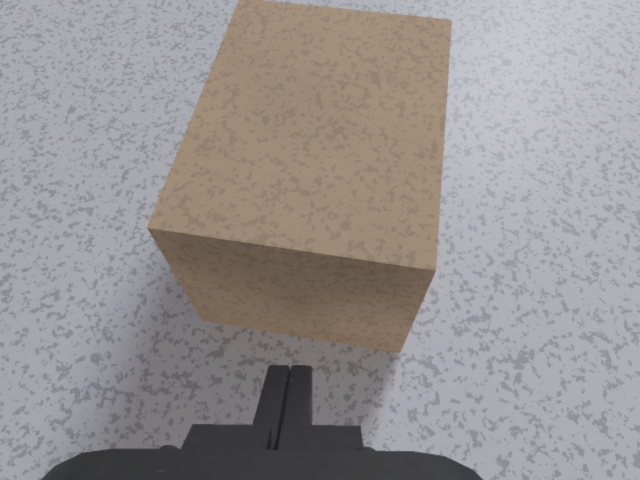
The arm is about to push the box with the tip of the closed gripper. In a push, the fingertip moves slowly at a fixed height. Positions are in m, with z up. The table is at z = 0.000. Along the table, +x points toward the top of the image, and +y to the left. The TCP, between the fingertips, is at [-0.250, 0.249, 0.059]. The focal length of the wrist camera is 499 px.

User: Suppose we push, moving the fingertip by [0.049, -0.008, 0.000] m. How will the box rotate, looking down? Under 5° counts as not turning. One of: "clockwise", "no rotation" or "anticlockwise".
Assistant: no rotation
